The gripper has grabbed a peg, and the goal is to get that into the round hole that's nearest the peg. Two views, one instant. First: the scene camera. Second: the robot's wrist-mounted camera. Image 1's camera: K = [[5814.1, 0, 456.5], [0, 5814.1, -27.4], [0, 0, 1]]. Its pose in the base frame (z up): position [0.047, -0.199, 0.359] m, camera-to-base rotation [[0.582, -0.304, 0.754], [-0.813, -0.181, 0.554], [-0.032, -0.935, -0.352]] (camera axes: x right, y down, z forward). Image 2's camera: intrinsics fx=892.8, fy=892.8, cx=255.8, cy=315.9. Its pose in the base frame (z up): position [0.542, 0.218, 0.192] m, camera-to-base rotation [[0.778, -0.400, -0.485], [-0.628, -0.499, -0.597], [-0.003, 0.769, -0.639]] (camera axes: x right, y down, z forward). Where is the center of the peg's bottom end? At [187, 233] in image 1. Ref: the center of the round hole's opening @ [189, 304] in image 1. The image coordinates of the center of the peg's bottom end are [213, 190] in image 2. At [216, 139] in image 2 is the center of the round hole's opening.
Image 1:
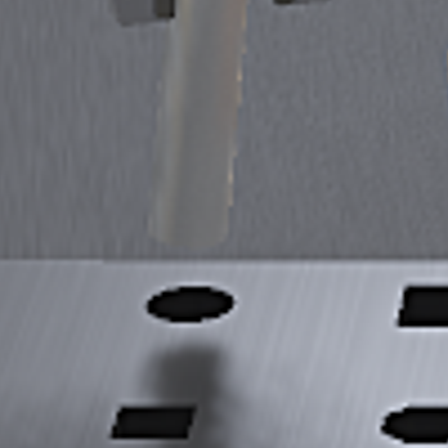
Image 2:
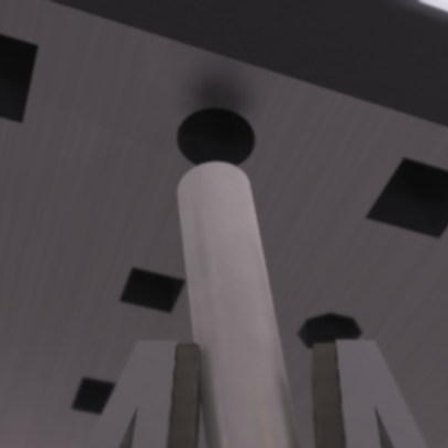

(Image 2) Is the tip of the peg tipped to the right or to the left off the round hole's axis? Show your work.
Tip at [213, 190]
30 mm back along its center line: [245, 398]
If it were straight, that would be at [203, 403]
The difference has a component of 41.8 px to the right
At about 10.46 px/mm, that's 41.8 / 10.46 = 4.0 mm
Its rear end leans asin(4.0 / 30) = 8° that way, so its tip points to the left
Final answer: Left

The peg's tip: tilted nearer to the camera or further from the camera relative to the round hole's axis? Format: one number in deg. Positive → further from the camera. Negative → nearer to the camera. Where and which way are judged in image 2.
1

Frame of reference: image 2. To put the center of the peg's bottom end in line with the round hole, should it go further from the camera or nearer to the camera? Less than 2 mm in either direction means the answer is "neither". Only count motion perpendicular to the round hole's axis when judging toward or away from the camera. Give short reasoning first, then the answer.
Image 2: tip at [213, 190], round hole at [216, 139]
Image 1: tip at [187, 233], round hole at [189, 304]
Let g be the gap along the axis, d the offset away from image 2's camera, and s the offset to the right in image 2
s ≈ 0.0 mm
In image 2 it looks 5.8 mm out along the axis: 0.63 g + 0.78 d = 5.8
In image 1 it looks 7.6 mm out along the axis: 0.92 g - 0.4 d + 0.05 s = 7.6
Solving: g = 8.5 mm, d = 0.6 mm
Final answer: neither
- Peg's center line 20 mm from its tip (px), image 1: [202, 57]
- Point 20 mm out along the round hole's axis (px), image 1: [181, 133]
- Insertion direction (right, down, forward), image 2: [0.00, -0.77, 0.64]
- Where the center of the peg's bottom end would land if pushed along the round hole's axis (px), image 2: [216, 143]
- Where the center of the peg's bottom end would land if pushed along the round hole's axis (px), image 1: [191, 306]
